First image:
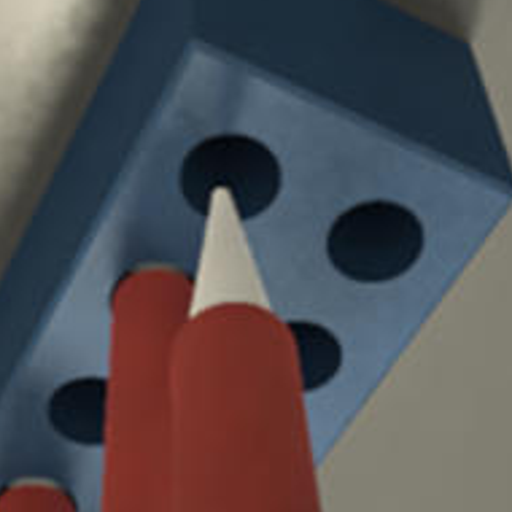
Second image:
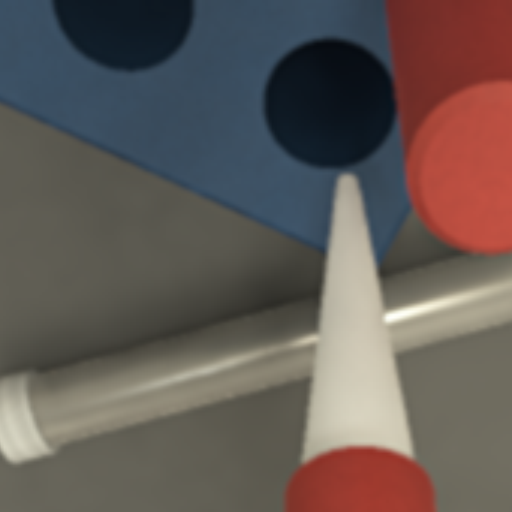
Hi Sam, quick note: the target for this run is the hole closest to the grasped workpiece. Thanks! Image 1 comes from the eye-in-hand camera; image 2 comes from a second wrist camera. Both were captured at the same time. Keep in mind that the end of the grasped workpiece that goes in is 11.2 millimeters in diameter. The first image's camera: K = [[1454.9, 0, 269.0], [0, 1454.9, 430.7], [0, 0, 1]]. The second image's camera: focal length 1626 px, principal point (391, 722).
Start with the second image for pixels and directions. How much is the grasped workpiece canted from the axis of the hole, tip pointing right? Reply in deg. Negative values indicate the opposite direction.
1

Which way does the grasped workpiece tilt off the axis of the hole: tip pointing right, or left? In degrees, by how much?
right, 1 degree

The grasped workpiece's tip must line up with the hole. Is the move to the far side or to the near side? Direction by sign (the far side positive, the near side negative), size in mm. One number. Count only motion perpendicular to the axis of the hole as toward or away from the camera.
-3.9

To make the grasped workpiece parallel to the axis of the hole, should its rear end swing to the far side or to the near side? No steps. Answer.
near side

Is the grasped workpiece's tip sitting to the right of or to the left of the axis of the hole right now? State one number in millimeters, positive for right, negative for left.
1.3
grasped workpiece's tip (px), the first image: (221, 195)
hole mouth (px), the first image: (230, 179)
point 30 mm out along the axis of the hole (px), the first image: (237, 299)
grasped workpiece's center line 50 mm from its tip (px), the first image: (235, 370)
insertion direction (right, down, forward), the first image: [-0.05, -0.65, 0.75]
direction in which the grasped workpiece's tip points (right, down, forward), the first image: [-0.06, -0.52, 0.85]
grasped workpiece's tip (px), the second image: (347, 182)
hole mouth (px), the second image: (330, 105)
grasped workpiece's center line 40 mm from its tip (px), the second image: (357, 445)
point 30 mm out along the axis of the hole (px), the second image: (337, 238)
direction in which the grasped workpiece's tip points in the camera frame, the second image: [-0.04, -0.81, 0.58]
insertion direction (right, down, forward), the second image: [-0.05, -0.70, 0.71]
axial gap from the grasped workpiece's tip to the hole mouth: 10.7 mm
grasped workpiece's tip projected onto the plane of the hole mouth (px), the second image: (344, 138)
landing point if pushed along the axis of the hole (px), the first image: (219, 156)

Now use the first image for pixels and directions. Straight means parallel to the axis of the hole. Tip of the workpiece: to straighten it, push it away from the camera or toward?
Toward

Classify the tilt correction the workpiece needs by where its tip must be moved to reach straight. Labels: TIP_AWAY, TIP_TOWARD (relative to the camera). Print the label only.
TIP_TOWARD
